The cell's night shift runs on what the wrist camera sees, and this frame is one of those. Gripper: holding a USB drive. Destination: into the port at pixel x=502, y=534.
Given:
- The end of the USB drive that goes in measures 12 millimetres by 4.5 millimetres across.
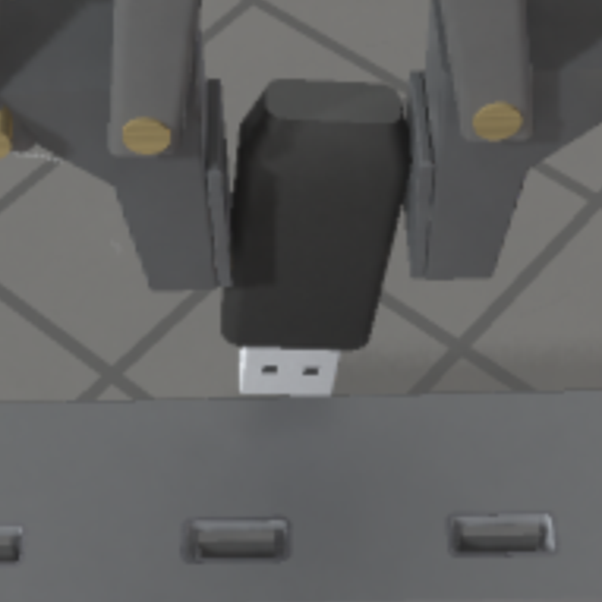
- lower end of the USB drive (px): x=285, y=381
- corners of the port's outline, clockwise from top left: x=450, y=517, x=550, y=515, x=555, y=551, x=453, y=553
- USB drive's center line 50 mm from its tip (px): x=333, y=101
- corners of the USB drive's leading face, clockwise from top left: x=239, y=366, x=329, y=369, x=331, y=397, x=240, y=394
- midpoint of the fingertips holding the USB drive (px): x=318, y=238
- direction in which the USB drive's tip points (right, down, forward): [-0.10, 0.58, 0.81]
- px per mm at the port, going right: 8.1
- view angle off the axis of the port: 28 deg
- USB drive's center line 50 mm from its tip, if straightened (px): x=272, y=115
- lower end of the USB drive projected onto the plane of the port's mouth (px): x=286, y=395
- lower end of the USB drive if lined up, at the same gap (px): x=505, y=521
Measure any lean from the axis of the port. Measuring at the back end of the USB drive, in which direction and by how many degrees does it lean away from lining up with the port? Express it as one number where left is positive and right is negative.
-7°
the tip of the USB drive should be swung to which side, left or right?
right
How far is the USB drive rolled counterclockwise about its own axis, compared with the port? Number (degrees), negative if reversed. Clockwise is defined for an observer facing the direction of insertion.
1
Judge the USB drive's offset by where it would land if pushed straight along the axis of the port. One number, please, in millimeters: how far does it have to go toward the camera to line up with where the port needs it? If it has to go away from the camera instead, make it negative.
+18.1 mm
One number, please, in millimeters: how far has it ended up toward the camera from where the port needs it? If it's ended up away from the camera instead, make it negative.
-18.1 mm
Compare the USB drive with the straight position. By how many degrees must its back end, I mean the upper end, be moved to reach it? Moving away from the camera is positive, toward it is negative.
-3°
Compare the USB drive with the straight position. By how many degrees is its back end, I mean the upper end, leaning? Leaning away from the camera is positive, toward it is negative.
+3°
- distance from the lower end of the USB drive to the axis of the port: 34.2 mm
